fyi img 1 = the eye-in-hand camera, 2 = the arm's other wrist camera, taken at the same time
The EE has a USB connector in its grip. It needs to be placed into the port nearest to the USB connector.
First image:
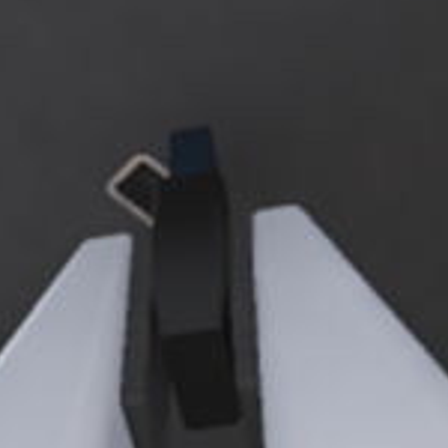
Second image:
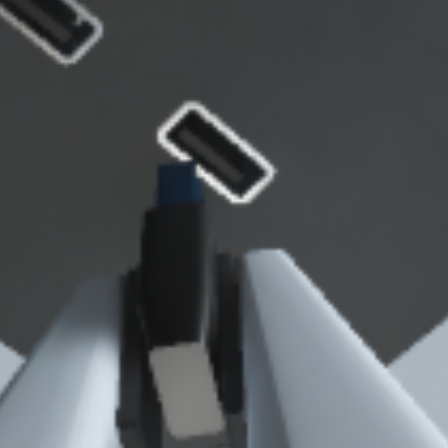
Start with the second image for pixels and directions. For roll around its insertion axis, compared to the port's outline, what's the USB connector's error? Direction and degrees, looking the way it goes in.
Clockwise 36°
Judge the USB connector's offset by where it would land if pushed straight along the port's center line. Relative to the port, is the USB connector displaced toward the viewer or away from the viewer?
Away from the viewer
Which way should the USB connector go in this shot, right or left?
It should go right.
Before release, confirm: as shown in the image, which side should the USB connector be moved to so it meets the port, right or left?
Right
